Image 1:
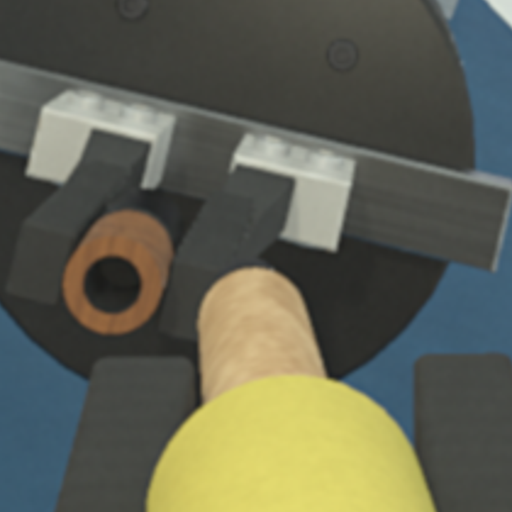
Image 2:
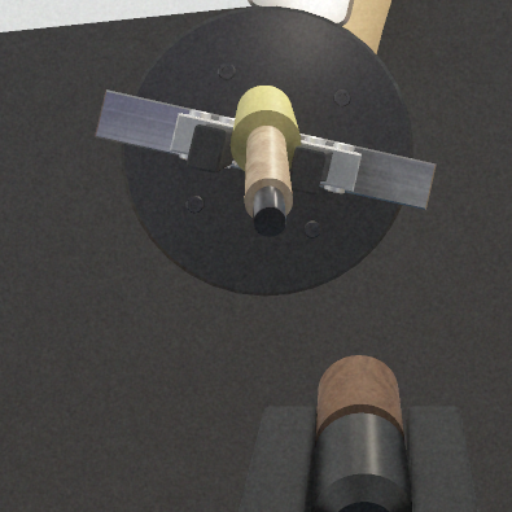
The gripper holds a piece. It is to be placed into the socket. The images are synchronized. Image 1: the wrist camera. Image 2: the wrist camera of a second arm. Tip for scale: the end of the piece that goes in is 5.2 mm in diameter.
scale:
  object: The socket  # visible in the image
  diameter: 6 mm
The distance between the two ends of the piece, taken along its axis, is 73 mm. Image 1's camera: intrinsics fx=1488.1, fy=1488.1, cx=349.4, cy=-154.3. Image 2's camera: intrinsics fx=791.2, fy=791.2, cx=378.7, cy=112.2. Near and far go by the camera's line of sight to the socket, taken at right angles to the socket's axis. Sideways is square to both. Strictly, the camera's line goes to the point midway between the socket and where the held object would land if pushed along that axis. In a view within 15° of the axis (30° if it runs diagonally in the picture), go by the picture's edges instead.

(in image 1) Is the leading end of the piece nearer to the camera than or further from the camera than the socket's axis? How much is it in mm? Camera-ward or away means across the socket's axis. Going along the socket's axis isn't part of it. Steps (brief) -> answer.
Image 1: tip at (246, 287), socket at (112, 284)
Image 2: tip at (269, 222), socket at (358, 392)
Let g be the gap along the axis, d the offset away from image 1's camera, and s the offset to the right in image 1
s ≈ 11.4 mm
In image 1 it looks -4.7 mm out along the axis: 0.31 g + 0.94 d - 0.11 s = -4.7
In image 2 it looks 25.7 mm out along the axis: 0.51 g - 0.85 d - 0.1 s = 25.7
Solving: g = 30.0 mm, d = -13.6 mm
Answer: nearer, 13.6 mm
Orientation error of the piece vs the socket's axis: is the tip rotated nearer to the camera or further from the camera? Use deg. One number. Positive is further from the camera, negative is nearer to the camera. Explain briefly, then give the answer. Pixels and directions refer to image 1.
Tip at (246, 287)
30 mm back along its center line: (270, 420)
If it were straight, that would be at (215, 429)
The difference has a component of 27.1 px nearer to the camera
At about 16.18 px/mm, that's 27.1 / 16.18 = 1.7 mm
Its rear end leans asin(1.7 / 30) = 3° that way, so its tip points further from the camera
Answer: 3
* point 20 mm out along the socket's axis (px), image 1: (77, 350)
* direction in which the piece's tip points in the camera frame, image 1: [-0.12, 0.02, 0.99]
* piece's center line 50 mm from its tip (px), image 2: (265, 136)
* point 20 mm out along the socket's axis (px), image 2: (355, 318)
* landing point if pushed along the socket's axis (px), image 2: (247, 305)
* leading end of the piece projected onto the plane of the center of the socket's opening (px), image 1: (265, 202)
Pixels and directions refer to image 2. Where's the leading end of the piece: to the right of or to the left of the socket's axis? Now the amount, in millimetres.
left, 14.5 mm
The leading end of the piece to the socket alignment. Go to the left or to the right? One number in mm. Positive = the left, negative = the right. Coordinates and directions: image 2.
-14.5
